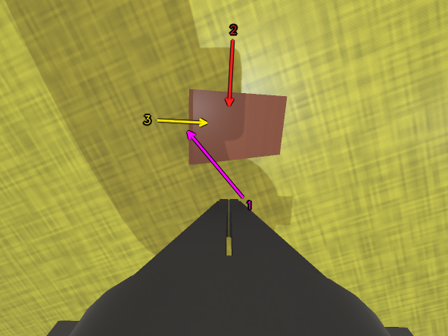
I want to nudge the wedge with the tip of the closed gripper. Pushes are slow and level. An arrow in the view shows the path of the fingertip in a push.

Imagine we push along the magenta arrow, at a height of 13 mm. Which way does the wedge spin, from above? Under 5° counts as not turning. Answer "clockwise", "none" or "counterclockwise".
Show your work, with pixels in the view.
The push goes from (242, 197) to (188, 132).
In the view, it goes mostly up.
The center of mass is at (228, 125).
The push's line passes left of the center of mass.
Pushing up, left of the center of mass, turns it clockwise.
Answer: clockwise
